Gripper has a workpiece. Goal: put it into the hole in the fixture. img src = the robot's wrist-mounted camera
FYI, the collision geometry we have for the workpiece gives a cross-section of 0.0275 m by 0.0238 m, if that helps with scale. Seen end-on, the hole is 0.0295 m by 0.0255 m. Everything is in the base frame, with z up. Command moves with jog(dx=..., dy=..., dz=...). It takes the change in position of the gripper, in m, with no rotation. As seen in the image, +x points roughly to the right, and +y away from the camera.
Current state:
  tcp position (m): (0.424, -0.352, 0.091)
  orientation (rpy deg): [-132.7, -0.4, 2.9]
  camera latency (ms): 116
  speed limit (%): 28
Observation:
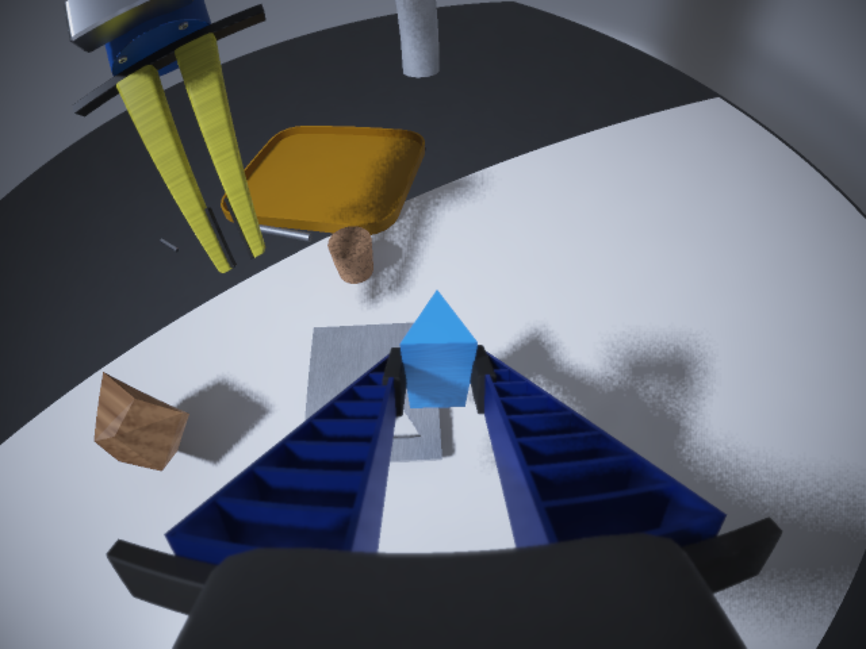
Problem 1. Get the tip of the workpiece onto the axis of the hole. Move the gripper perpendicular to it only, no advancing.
jog(dx=-0.024, dy=-0.003, dz=0.000)

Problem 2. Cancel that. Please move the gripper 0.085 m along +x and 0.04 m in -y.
jog(dx=0.085, dy=-0.040, dz=0.000)
